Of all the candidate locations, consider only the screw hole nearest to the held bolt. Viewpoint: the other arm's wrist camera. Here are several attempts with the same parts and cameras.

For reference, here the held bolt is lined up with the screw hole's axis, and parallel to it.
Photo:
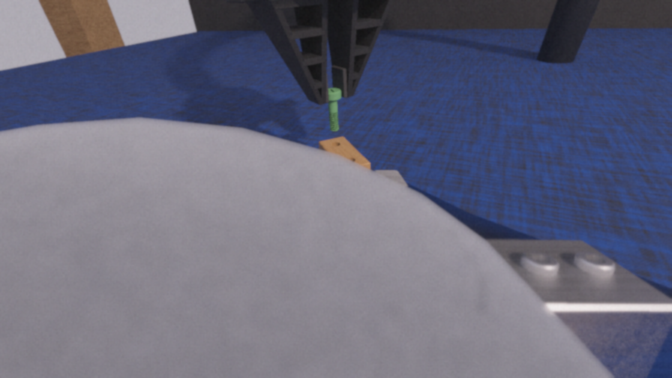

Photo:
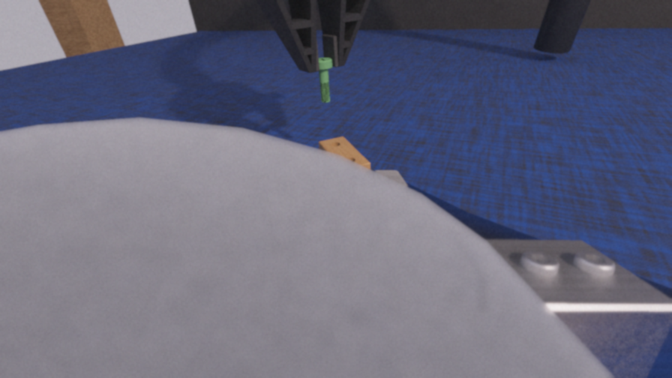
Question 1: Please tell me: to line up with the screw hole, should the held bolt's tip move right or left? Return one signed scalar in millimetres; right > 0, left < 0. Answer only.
4.4

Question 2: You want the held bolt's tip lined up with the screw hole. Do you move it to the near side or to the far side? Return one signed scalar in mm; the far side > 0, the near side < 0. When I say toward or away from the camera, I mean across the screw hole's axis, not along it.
-6.9

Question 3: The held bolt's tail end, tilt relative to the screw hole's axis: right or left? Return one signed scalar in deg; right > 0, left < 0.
0

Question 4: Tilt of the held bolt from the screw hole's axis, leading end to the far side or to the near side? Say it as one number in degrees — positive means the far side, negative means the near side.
0
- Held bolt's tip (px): (325, 101)
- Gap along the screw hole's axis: 28.0 mm

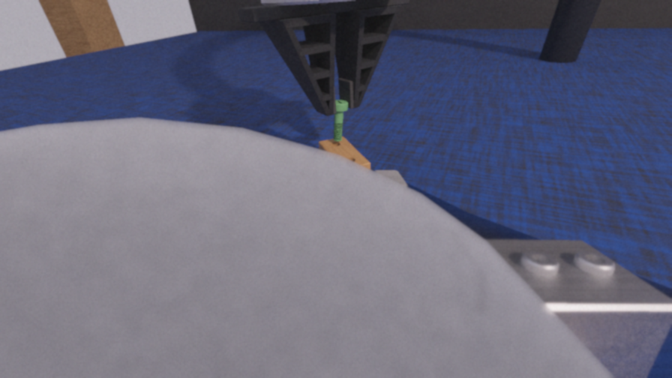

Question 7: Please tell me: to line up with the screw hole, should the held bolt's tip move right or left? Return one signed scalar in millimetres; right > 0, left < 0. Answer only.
-1.8

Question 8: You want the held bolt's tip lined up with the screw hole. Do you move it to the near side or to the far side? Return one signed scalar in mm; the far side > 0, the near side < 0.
-1.9

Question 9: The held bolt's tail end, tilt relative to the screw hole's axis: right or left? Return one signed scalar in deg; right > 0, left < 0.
6

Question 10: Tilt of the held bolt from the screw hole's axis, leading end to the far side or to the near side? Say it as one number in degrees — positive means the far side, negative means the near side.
-4
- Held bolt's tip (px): (337, 139)
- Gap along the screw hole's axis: 2.3 mm

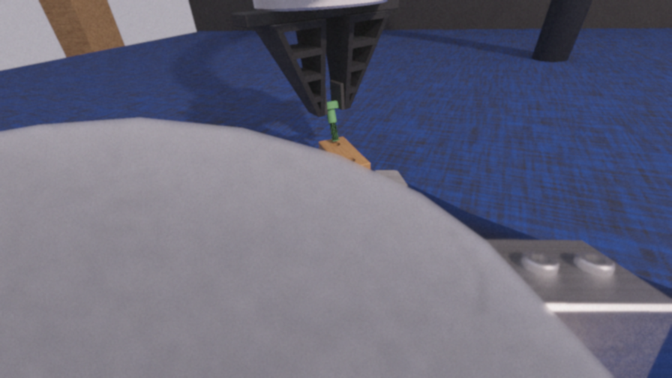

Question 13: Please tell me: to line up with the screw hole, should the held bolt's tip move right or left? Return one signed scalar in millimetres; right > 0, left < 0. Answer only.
-0.4

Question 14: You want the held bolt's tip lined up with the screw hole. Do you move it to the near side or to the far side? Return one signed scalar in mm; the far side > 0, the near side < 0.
-1.7

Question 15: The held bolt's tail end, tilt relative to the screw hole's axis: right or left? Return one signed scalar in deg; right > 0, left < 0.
-6

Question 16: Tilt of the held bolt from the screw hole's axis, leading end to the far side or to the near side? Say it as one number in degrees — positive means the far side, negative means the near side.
-21
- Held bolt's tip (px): (335, 140)
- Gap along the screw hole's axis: 1.8 mm

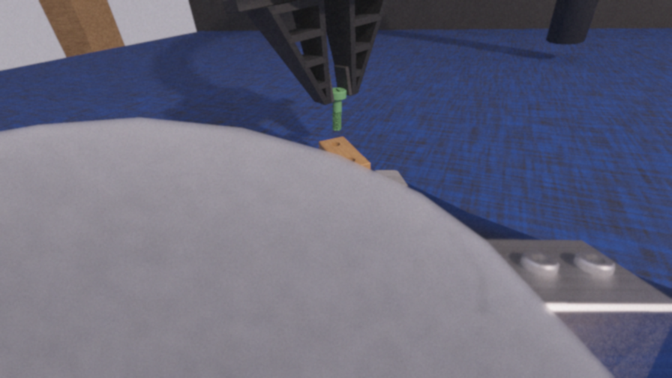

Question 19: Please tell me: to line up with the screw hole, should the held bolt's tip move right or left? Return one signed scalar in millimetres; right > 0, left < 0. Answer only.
-1.6

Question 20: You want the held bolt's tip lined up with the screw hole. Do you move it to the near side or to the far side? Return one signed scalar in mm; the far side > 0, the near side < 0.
-0.8

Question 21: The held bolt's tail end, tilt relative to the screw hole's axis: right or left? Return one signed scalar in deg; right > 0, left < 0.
4

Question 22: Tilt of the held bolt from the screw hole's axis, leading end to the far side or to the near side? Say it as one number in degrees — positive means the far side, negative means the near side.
0
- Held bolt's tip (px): (336, 129)
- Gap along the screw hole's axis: 10.7 mm

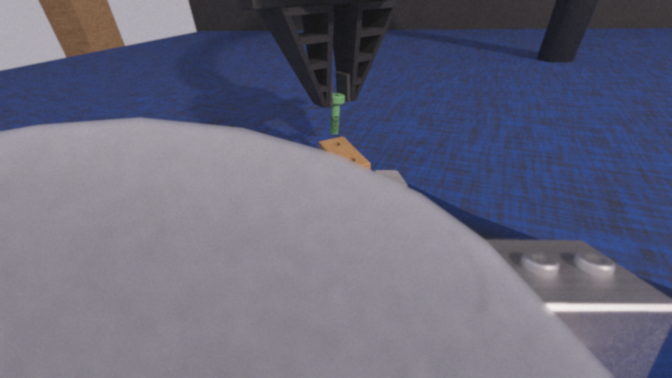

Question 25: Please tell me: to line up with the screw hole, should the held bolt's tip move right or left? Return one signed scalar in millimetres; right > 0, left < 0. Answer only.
0.4

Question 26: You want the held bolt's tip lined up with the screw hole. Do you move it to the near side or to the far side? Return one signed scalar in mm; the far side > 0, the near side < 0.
-5.3

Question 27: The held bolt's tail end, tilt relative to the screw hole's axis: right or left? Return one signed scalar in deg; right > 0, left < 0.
7

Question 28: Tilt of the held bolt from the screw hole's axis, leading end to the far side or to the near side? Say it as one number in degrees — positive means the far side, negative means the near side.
-5
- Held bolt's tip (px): (334, 133)
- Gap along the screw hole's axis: 6.0 mm
